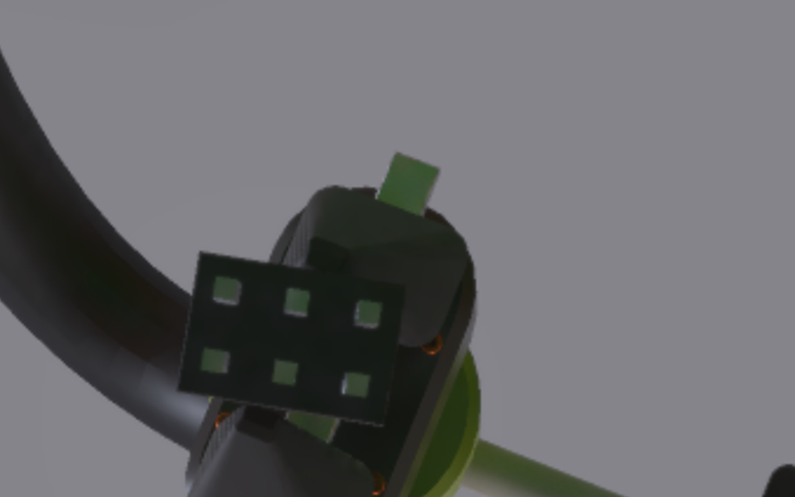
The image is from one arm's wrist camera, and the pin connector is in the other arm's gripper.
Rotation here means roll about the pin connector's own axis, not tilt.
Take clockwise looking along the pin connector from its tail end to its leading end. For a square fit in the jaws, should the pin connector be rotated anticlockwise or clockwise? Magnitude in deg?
13 deg anticlockwise
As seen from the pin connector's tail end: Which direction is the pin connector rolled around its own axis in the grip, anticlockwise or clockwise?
Clockwise
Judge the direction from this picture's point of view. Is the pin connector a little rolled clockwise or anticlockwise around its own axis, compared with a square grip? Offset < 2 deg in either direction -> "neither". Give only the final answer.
Anticlockwise
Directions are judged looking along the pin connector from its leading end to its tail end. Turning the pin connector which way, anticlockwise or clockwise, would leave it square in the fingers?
Clockwise
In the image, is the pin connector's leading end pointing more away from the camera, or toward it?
Toward
